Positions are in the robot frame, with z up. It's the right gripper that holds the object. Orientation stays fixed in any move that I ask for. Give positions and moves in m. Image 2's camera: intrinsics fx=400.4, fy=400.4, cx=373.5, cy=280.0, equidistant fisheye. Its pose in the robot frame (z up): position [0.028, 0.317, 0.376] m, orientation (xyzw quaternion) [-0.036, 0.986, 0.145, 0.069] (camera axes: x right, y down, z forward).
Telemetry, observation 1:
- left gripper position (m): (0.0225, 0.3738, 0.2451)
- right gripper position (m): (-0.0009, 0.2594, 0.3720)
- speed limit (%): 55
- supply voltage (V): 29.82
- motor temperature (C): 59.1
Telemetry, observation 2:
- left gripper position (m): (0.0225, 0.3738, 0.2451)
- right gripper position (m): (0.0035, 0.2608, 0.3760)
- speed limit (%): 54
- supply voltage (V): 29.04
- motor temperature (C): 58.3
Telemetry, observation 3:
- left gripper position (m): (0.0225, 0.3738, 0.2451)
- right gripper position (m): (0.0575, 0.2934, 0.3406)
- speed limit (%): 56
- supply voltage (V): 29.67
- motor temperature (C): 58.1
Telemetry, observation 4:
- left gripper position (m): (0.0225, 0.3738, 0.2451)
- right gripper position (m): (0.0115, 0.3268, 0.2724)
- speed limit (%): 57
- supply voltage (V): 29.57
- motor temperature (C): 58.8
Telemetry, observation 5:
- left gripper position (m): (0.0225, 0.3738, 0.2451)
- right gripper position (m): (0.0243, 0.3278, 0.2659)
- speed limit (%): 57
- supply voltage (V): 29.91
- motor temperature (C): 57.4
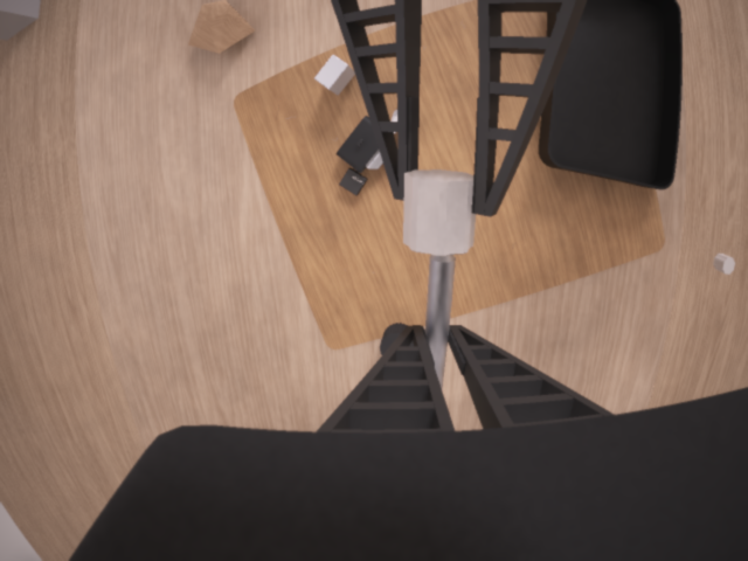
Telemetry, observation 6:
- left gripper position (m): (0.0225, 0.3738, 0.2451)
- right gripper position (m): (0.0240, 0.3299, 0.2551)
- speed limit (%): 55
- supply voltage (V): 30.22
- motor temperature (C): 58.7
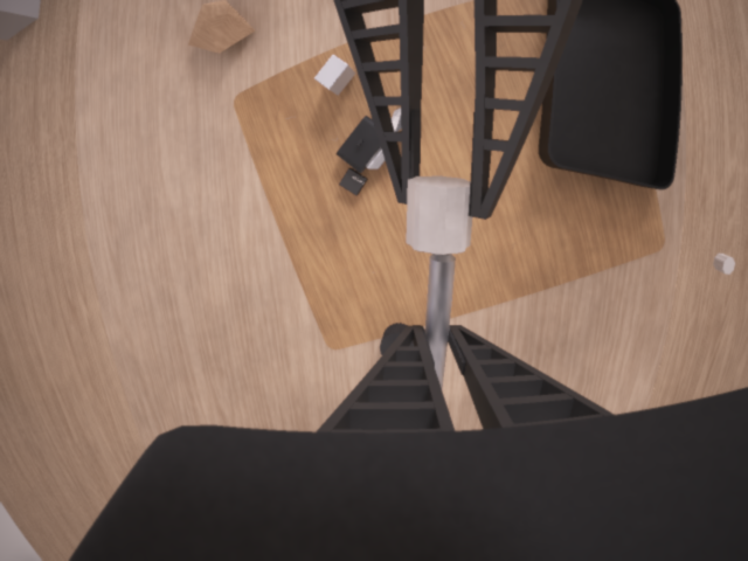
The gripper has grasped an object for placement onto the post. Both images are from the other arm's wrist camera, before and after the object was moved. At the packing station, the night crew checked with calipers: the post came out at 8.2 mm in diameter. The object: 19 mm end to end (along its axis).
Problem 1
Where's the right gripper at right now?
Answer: (0.0240, 0.3299, 0.2551)
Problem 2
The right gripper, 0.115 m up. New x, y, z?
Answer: (0.0240, 0.3299, 0.3701)
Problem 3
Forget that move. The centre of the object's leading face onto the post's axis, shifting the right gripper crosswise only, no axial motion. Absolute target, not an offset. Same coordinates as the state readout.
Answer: (0.0223, 0.3298, 0.2548)
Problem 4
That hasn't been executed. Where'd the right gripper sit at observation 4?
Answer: (0.0115, 0.3268, 0.2724)
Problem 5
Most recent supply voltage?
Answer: 30.22 V
